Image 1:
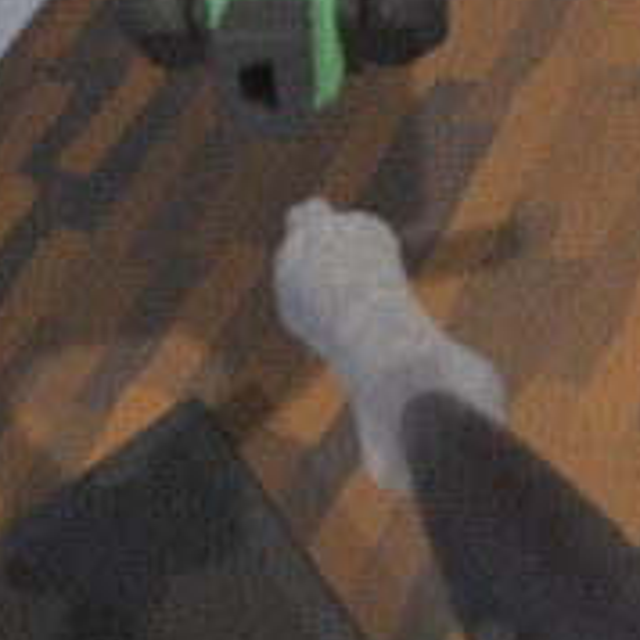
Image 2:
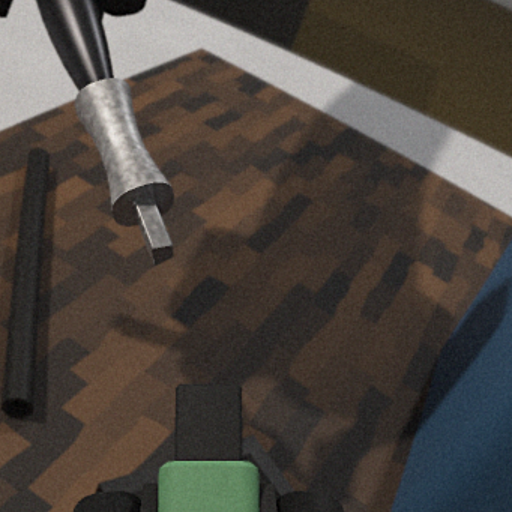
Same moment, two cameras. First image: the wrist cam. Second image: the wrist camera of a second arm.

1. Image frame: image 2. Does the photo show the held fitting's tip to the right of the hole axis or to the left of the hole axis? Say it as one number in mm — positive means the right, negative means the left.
-5.3
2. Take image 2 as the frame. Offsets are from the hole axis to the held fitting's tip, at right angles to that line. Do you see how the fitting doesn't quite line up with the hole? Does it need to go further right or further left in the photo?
It needs to go further right.
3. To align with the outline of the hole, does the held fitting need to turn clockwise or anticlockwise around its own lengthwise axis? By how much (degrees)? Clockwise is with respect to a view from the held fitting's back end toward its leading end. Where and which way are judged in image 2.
0 deg
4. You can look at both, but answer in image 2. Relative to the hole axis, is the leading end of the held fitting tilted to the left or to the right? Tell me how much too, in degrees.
21 deg right
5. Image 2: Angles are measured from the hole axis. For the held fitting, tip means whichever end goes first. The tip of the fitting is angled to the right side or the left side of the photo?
It is angled to the right side.
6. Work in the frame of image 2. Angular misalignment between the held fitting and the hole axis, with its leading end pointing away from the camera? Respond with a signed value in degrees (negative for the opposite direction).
0
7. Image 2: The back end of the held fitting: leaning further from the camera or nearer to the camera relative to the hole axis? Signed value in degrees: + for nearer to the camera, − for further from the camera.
0
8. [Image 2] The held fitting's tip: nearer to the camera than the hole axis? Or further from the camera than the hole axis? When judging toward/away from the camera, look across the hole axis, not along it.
further
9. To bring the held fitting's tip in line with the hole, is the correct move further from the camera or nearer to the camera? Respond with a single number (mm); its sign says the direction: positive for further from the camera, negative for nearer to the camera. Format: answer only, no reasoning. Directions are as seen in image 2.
-2.3
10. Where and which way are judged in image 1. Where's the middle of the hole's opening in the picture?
(257, 89)
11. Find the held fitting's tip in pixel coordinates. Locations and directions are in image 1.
(307, 229)
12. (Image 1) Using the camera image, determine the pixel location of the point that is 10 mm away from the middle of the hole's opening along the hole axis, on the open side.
(239, 147)
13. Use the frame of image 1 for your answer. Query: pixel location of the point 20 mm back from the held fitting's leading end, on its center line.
(403, 379)
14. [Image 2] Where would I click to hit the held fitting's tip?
(163, 254)
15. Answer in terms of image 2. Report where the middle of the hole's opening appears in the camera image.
(208, 395)
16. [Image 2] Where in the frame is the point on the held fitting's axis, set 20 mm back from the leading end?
(113, 128)
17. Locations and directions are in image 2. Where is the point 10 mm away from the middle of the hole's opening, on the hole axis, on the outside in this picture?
(208, 309)
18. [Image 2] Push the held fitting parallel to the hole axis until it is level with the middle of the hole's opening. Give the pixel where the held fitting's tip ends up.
(158, 400)
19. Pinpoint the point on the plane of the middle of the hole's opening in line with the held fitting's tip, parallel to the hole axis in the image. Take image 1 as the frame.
(332, 114)
